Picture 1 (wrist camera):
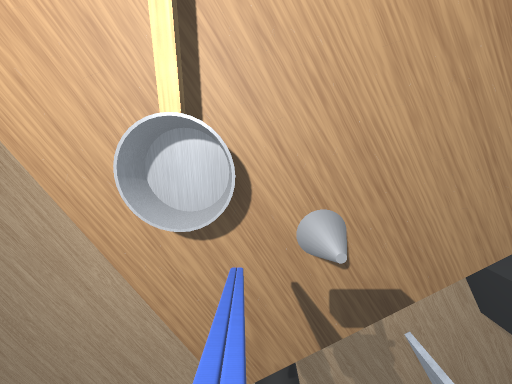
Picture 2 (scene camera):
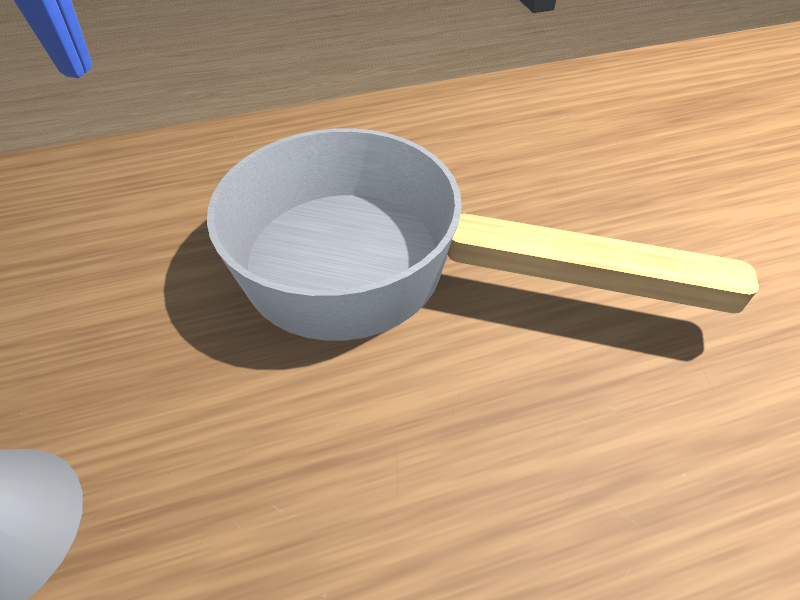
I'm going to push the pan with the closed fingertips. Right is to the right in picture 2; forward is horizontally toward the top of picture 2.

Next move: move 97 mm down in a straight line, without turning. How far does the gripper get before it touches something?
All the way
